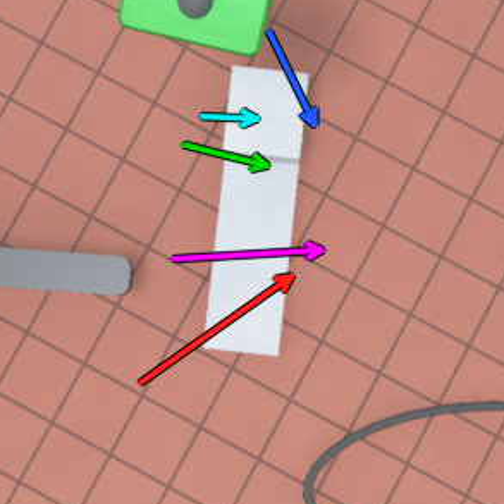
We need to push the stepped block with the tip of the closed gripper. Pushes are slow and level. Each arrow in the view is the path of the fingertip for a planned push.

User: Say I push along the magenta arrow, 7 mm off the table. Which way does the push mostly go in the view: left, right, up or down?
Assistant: right

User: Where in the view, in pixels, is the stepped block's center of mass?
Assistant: [260, 174]

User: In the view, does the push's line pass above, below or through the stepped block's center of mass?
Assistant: Below it

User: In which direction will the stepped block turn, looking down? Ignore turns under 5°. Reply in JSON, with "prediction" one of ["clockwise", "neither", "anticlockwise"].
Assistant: {"prediction": "anticlockwise"}
